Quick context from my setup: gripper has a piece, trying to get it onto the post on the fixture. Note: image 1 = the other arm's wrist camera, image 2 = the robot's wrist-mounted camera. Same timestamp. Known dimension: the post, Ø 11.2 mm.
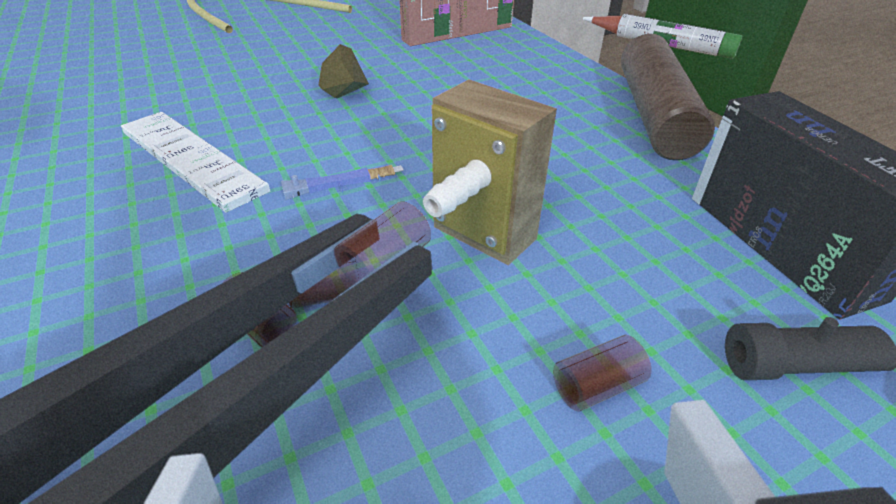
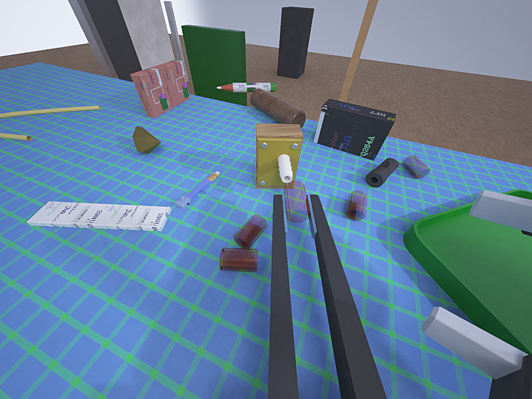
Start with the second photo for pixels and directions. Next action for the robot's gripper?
Swing the piece's back end 2.8° nearer to the camera, pivoting on its leading end. Move the piece 4.2 mm to the left and 1.7 mm further from the camera. Then slide it straight on.
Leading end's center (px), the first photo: (412, 223)
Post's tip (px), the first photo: (432, 206)
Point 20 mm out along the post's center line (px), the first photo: (393, 233)
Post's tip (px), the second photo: (286, 178)
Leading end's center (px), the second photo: (294, 188)
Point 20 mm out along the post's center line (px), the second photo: (289, 196)
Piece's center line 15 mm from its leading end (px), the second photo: (296, 203)
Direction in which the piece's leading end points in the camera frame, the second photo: [-0.02, -0.77, 0.64]
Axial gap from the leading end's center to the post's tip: 14.2 mm
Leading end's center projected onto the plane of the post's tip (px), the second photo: (291, 176)
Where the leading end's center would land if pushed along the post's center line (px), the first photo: (440, 203)
